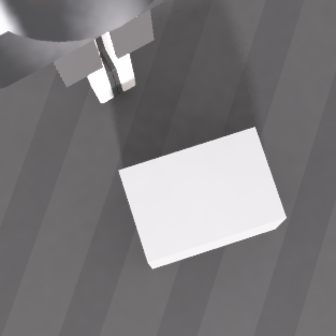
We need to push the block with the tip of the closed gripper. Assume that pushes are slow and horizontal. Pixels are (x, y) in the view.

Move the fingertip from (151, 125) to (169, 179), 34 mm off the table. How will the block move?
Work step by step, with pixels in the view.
In the view, it goes mostly down.
The center of mass is at (201, 201).
The push's line passes left of the center of mass.
Pushing down, left of the center of mass, turns it counterclockwise.
Answer: It slides, and turns counterclockwise by about 15° (seen from above).
